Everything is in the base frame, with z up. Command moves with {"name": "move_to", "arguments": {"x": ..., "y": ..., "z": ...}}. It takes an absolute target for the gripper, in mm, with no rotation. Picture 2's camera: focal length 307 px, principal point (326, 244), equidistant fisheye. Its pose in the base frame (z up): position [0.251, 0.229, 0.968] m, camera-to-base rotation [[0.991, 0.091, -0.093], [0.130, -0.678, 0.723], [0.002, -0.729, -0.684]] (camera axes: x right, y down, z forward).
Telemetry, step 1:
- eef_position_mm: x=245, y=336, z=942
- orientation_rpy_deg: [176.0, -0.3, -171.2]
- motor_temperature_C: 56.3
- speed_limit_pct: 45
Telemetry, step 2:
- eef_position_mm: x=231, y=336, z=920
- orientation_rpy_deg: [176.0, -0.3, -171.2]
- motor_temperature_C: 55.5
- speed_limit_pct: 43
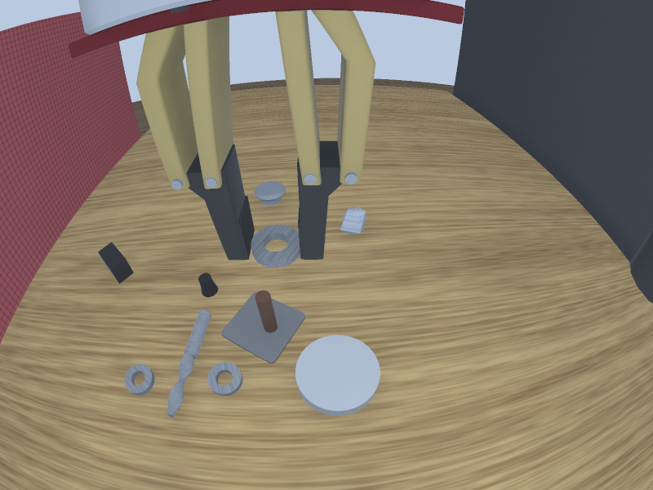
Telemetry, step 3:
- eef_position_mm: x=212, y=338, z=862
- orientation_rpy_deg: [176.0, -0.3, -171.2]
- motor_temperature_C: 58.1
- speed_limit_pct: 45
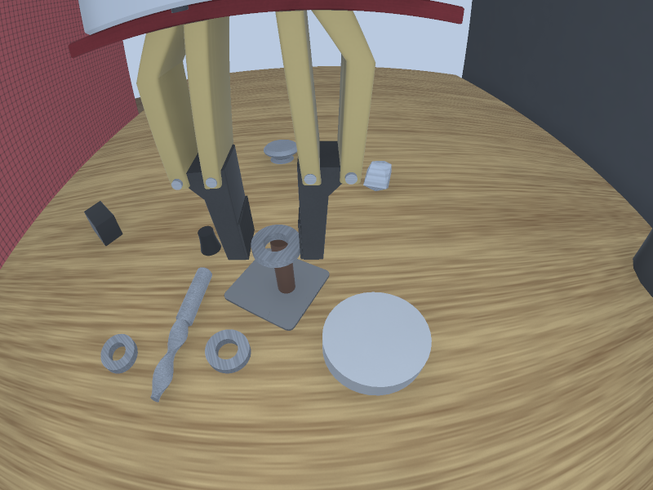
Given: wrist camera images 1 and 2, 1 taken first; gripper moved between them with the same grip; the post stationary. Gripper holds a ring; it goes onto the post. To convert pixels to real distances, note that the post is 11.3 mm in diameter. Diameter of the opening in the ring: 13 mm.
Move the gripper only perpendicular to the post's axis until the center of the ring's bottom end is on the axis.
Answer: {"name": "move_to", "arguments": {"x": 211, "y": 347, "z": 862}}
